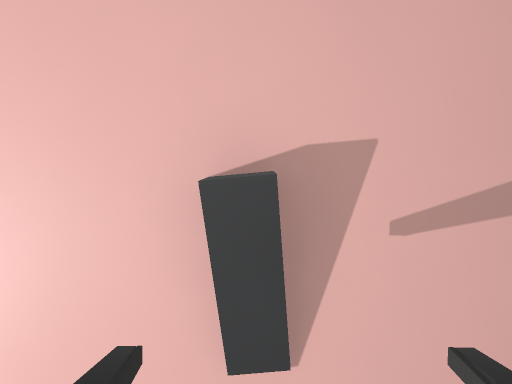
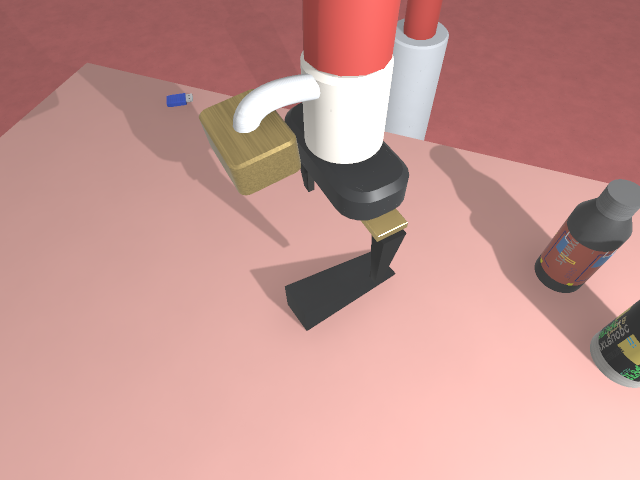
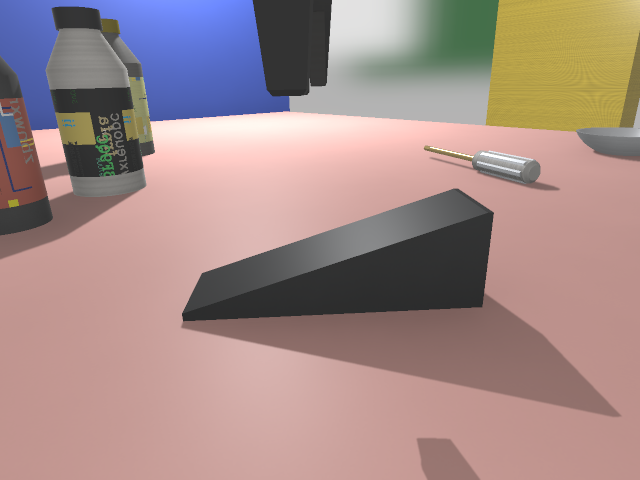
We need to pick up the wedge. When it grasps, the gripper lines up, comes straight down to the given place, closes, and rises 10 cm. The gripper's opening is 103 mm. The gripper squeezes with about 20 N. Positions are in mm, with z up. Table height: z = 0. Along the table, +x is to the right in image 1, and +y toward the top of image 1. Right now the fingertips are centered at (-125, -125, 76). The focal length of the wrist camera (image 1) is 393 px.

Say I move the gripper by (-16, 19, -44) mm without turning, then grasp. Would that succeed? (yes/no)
no

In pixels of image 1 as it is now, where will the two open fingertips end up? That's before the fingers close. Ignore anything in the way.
(133, 262) and (364, 263)

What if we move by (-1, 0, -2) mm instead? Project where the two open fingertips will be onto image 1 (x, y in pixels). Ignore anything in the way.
(142, 351) and (442, 352)

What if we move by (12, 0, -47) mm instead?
(198, 302) and (423, 303)
